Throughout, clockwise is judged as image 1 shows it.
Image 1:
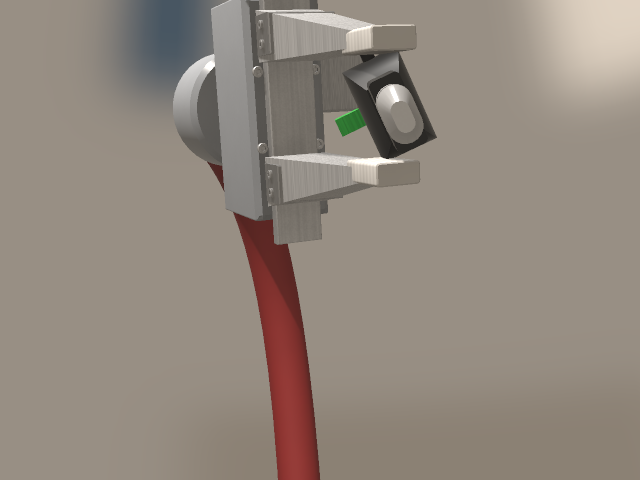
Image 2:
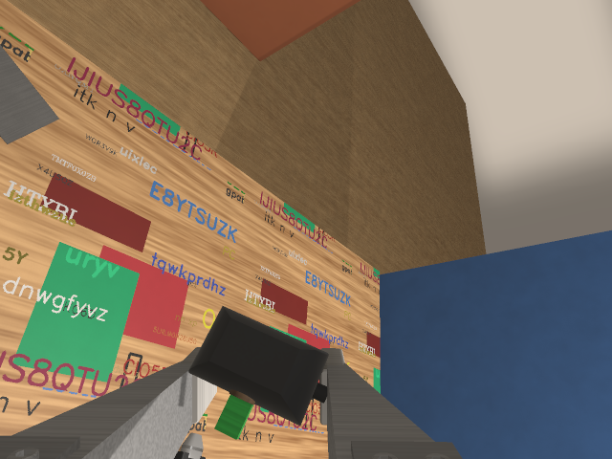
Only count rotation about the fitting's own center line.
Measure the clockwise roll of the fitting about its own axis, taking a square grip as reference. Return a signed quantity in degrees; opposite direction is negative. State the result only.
-23
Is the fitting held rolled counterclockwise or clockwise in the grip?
Counterclockwise
